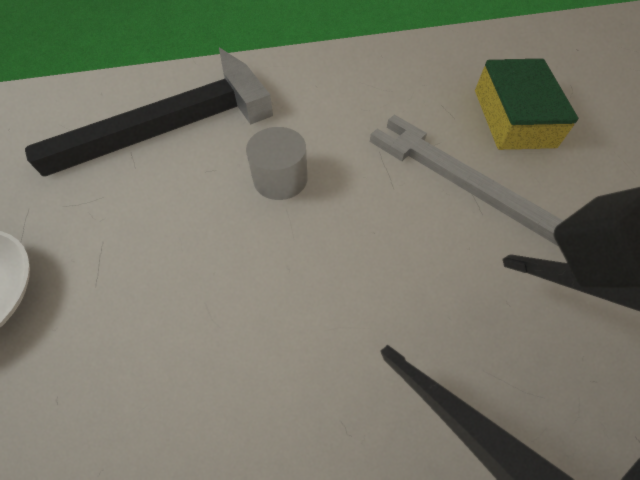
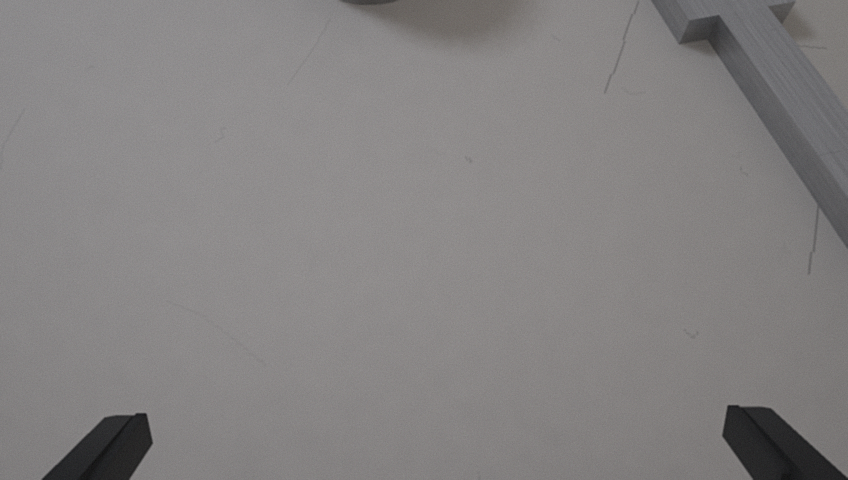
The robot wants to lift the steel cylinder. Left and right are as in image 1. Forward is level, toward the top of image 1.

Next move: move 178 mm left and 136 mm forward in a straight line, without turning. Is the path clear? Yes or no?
No
